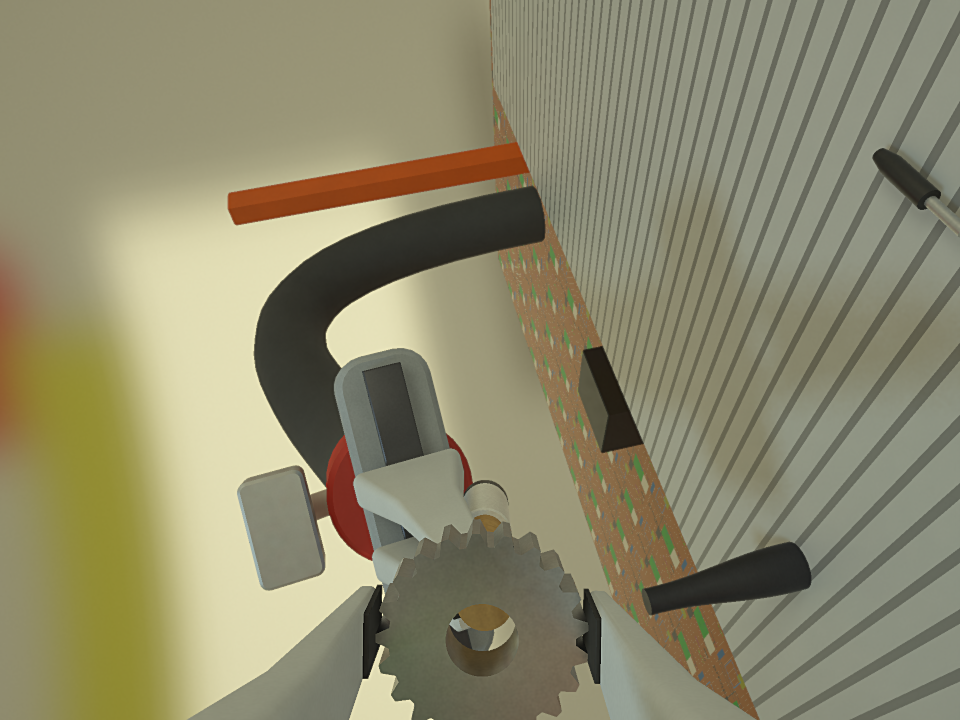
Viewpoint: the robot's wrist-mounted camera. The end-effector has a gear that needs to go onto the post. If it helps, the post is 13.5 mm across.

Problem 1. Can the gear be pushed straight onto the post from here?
Yes. It's lined up and straight, so guide it straight on.
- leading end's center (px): (482, 617)
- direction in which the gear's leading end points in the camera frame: [0.01, -0.02, 1.00]
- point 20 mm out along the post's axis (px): (484, 637)
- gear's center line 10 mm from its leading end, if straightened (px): (482, 635)
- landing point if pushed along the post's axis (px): (482, 603)
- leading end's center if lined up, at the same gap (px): (484, 616)
